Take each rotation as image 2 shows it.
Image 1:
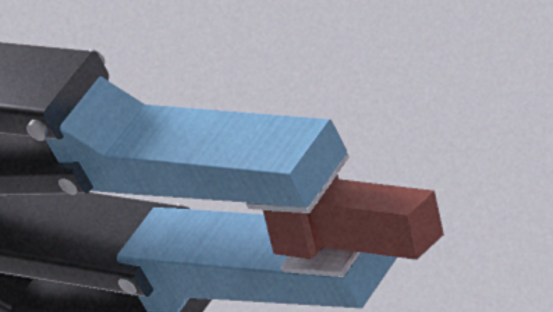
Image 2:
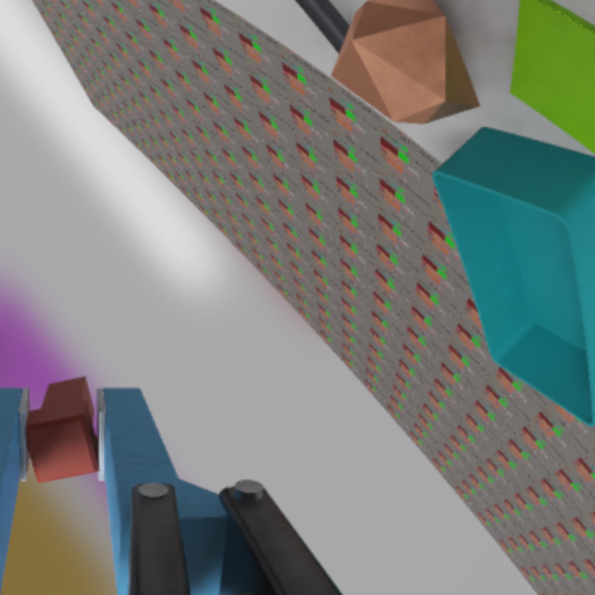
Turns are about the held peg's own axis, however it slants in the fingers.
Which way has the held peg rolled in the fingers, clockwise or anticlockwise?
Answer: anticlockwise
